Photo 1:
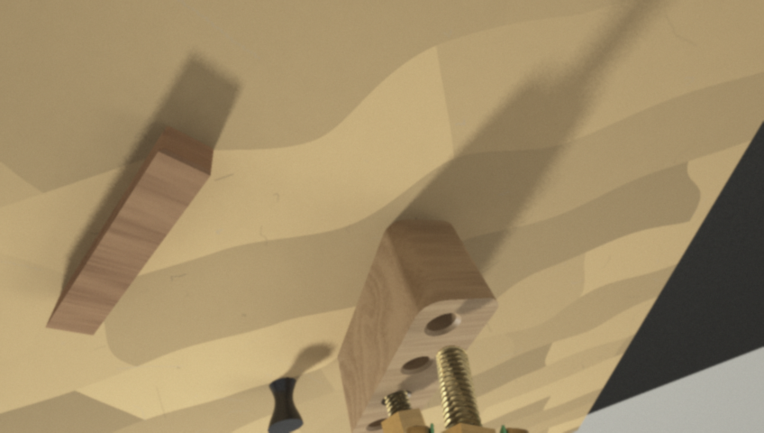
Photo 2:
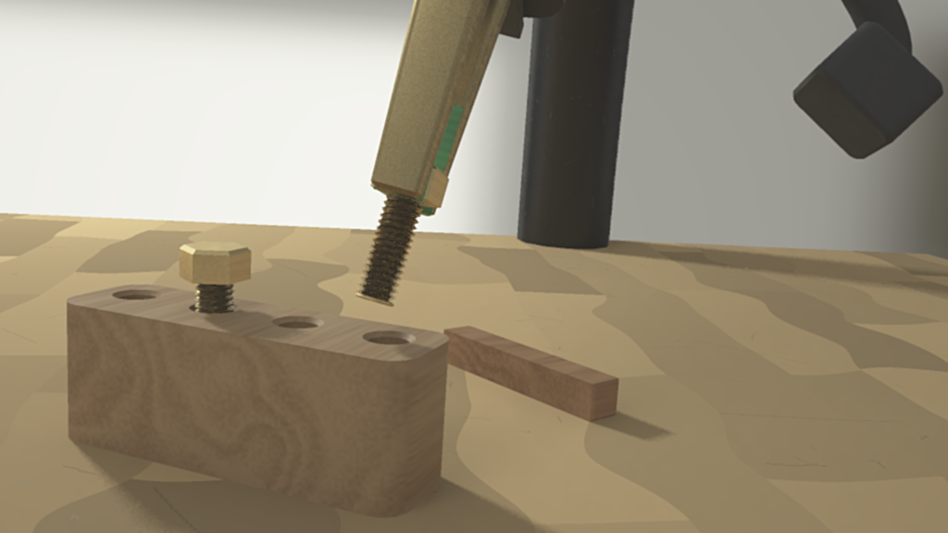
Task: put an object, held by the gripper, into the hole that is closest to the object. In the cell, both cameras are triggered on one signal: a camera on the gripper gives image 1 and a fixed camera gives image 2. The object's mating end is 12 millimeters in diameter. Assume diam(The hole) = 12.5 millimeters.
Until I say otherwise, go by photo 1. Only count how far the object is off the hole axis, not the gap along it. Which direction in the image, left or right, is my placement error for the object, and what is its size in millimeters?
Left, 1.6 mm
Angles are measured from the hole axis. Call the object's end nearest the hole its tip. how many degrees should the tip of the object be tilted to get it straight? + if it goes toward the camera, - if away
+16.1°
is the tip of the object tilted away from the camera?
yes
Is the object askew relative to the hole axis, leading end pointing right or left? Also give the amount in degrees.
right, 11.7°
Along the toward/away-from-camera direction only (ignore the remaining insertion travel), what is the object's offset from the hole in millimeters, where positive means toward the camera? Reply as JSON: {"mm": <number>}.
{"mm": -4.5}
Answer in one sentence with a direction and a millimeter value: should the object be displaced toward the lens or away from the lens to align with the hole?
It should be displaced 4.5 mm toward the lens.
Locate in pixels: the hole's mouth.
(442, 325)
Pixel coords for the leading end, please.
(451, 355)
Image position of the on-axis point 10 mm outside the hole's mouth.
(453, 348)
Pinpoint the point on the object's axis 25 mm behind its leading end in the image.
(462, 420)
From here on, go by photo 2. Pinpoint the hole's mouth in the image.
(389, 337)
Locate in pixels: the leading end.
(374, 301)
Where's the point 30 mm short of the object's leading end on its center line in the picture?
(404, 202)
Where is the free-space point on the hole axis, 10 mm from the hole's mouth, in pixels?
(390, 303)
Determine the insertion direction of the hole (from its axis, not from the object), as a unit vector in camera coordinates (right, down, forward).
[-0.06, 0.98, 0.17]
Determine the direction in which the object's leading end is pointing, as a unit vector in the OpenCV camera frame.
[-0.28, 0.96, -0.10]
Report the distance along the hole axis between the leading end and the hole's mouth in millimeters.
10.2 mm
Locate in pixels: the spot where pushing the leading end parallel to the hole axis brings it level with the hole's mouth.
(372, 336)
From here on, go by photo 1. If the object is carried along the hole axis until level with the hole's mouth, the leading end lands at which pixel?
(441, 331)
